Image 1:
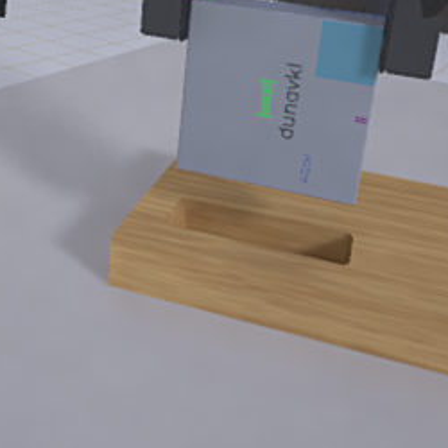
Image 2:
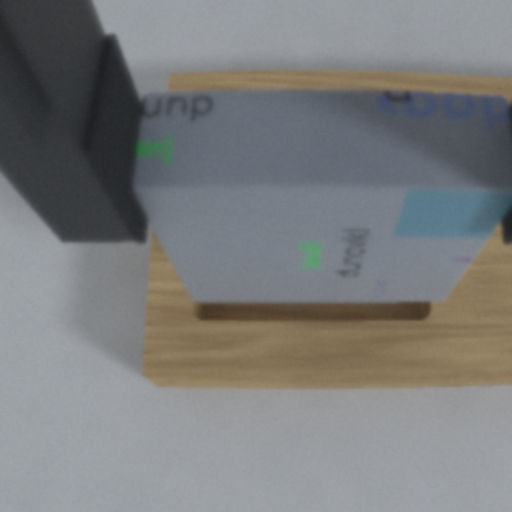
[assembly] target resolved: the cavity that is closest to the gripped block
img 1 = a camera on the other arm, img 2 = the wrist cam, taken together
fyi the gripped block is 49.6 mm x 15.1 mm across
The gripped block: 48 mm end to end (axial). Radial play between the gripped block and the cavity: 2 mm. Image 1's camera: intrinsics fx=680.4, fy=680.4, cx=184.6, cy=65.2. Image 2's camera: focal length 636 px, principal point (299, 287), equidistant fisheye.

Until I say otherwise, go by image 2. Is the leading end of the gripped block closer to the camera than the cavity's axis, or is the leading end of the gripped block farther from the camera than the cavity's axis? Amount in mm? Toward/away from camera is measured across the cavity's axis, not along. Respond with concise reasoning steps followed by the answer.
Image 2: bottom at (318, 265), cavity at (312, 280)
Image 1: bottom at (267, 176), cavity at (258, 228)
Let g be the gap along the axis, d the offset away from image 2's camera, and s the offset to the right in image 2
s ≈ 1.1 mm
In image 2 it looks 2.9 mm out along the axis: 0.32 g + 0.95 d - 0.01 s = 2.9
In image 1 it looks 14.6 mm out along the axis: 0.88 g + 0.47 d - 0.1 s = 14.6
Solving: g = 18.4 mm, d = -3.1 mm
Final answer: 3.1 mm closer
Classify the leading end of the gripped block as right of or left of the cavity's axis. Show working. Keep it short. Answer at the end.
Bottom at (318, 265), cavity at (312, 280)
Gap along the axis ≈ 18.5 mm
Pushed straight in, it lands at (316, 294)
Its miss has a component of 4.8 px right
Scale that way ≈ 4.46 px/mm
Offset = 4.8 / 4.46 = 1.1 mm
Final answer: Right
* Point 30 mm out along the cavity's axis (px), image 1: (271, 133)
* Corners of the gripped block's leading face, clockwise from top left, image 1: (190, 149), (358, 183), (355, 206), (175, 168)
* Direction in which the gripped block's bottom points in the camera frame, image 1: [-0.09, 0.96, 0.27]
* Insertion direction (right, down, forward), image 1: [-0.09, 0.96, 0.27]
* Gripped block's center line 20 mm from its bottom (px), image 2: (321, 224)
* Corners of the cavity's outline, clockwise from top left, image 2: (196, 241), (426, 241), (431, 320), (192, 320)
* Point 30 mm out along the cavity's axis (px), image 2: (315, 226)
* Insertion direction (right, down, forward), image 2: [0.00, 0.31, 0.95]
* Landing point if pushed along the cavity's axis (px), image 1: (259, 234)
